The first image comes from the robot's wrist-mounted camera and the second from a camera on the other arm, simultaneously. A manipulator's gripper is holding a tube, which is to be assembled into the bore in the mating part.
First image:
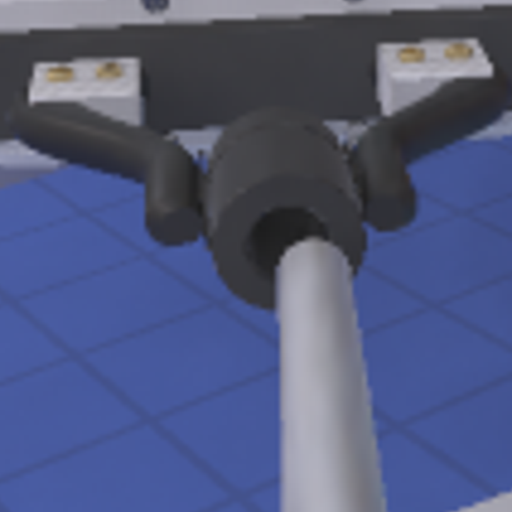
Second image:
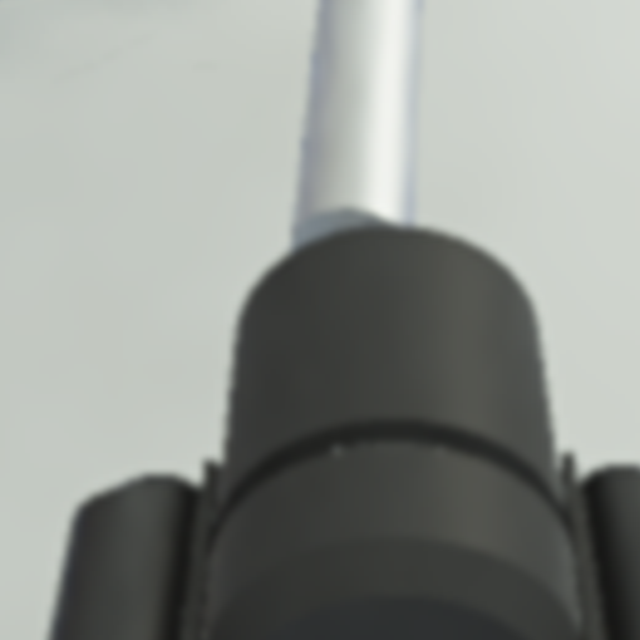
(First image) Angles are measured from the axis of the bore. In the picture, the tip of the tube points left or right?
right
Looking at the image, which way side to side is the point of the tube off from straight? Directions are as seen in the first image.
Right
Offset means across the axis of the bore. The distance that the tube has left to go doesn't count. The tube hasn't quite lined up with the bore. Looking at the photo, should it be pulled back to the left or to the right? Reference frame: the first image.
It should be pulled back to the left.
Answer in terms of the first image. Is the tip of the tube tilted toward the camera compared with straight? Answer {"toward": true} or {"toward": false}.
{"toward": false}
